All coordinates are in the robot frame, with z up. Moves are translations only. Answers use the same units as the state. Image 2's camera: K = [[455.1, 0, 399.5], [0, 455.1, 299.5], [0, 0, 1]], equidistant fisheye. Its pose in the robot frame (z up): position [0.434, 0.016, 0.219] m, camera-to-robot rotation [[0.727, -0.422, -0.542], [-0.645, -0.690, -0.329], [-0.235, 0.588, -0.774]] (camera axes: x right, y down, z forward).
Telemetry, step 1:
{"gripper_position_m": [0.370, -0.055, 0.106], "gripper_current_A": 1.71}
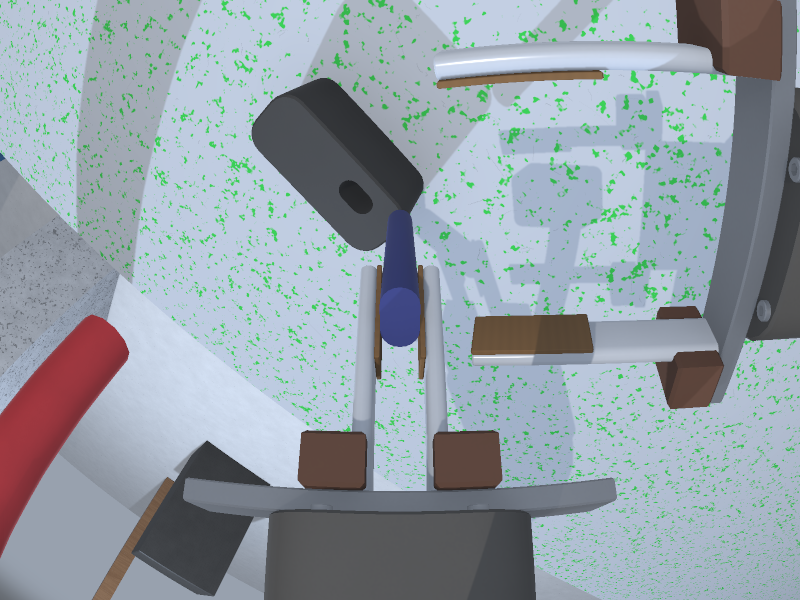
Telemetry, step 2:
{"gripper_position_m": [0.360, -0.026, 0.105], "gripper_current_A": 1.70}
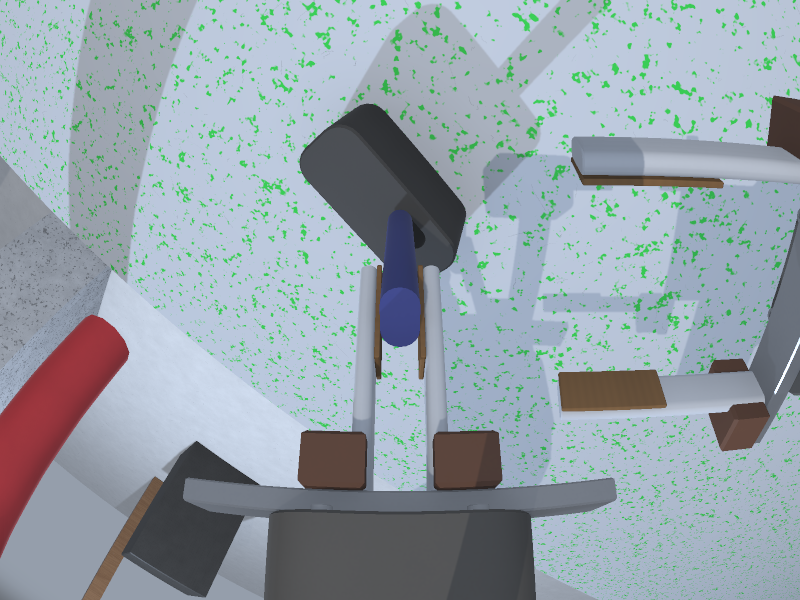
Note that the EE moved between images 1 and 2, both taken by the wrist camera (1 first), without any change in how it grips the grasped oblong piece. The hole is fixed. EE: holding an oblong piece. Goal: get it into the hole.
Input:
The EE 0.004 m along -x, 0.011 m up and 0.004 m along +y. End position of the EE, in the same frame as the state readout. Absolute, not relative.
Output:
[0.356, -0.022, 0.116]
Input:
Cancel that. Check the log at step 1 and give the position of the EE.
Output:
[0.370, -0.055, 0.106]
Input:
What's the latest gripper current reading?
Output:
1.70 A
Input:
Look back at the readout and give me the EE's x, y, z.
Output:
[0.360, -0.026, 0.105]
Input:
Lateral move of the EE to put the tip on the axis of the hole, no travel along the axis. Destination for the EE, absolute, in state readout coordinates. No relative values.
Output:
[0.361, -0.030, 0.105]
